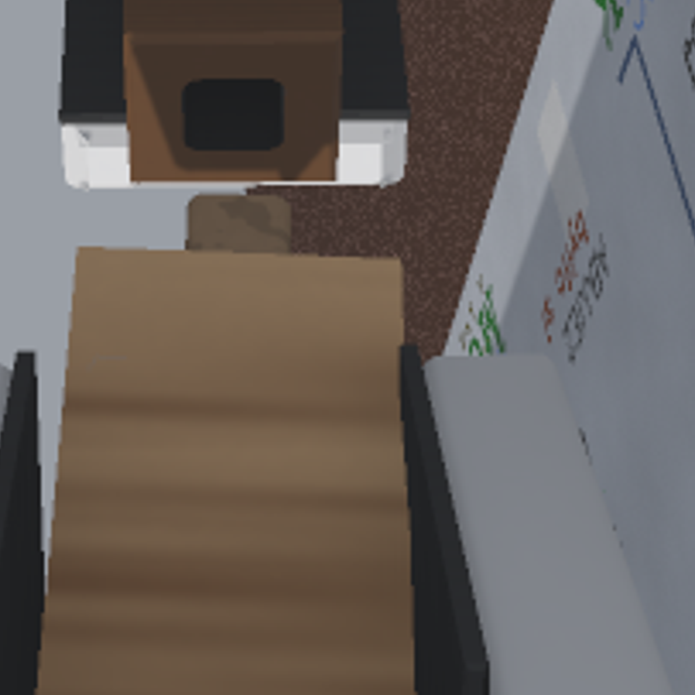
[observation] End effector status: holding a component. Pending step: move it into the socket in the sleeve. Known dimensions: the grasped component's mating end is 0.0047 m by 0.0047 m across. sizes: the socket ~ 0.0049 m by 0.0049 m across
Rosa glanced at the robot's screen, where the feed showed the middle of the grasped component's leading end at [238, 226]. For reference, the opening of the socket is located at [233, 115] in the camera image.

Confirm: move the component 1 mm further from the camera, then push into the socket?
Not yet. Swing the component's rear end 2° to the right, pivoting on its tip. Twist it 2° anticlockwise, as seen from its rear end. Then make that move, and guide it straight in.
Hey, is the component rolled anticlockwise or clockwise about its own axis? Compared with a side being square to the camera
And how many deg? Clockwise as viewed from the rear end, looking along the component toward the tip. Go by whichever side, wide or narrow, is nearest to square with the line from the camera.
Clockwise, 1°
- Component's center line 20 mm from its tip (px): [226, 604]
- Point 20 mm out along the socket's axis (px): [240, 452]
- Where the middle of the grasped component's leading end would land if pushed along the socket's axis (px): [235, 102]
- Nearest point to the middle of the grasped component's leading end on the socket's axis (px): [236, 240]
